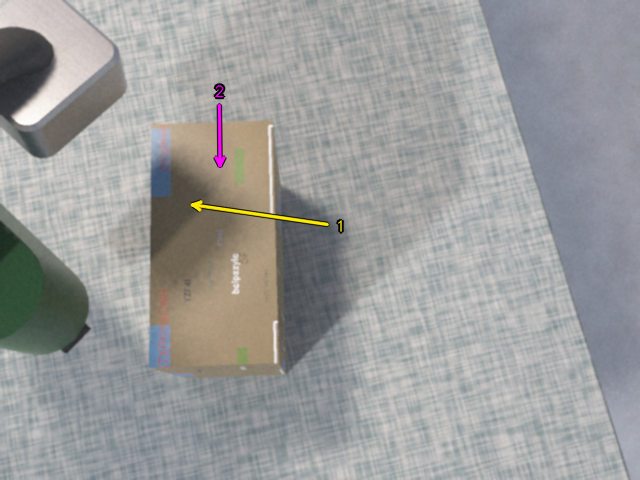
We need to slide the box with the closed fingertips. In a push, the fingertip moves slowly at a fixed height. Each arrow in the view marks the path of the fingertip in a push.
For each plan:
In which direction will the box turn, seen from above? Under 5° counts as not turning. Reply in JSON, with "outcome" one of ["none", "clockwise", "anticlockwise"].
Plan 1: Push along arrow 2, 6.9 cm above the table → {"outcome": "none"}
